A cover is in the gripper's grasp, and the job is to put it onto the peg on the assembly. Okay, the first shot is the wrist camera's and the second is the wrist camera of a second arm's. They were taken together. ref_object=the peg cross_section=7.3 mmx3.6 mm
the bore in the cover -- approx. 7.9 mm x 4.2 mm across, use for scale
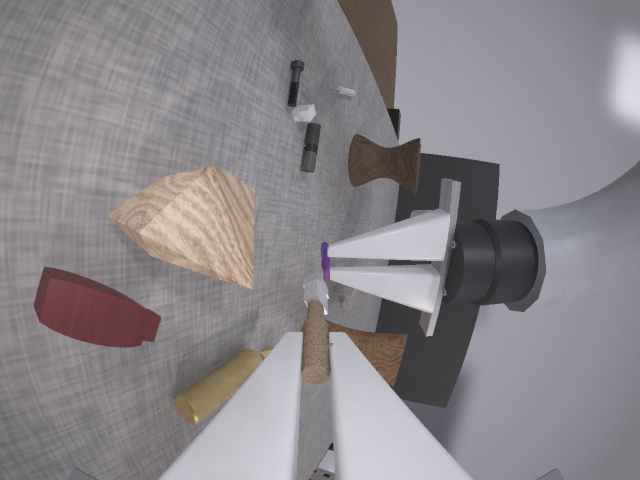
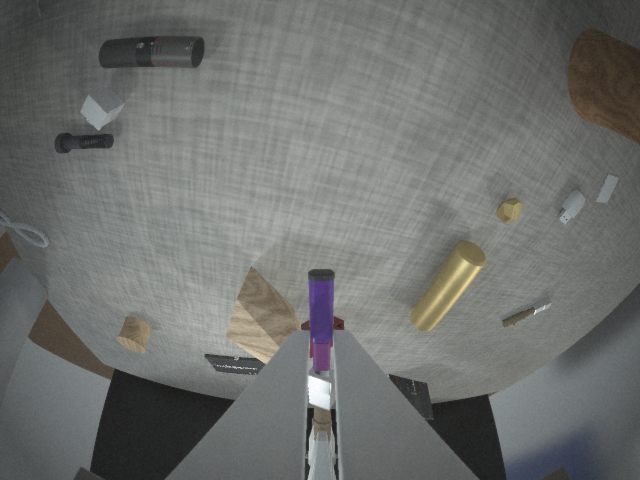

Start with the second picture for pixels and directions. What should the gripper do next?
Twist the cover 26.6° clockwise, as seen from its rear end. Move the cover 0.6 cm toward the camera. Then guide it straight on.
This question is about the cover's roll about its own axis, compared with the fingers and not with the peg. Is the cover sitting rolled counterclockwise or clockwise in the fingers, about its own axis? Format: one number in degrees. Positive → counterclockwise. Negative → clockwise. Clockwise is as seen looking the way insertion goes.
+26.6
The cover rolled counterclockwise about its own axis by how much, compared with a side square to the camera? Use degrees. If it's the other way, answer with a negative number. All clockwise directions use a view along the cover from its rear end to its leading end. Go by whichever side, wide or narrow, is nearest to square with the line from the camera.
+26.3
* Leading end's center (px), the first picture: [316, 283]
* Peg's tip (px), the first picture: [326, 276]
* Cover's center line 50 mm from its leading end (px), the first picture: [315, 344]
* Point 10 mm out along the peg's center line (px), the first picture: [327, 284]
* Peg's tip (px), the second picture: [321, 369]
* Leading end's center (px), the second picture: [322, 372]
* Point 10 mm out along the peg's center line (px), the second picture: [321, 384]
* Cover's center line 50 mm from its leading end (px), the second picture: [322, 428]
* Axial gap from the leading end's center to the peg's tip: 0.8 cm
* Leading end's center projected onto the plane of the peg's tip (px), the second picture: [322, 360]
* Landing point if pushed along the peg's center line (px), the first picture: [316, 277]
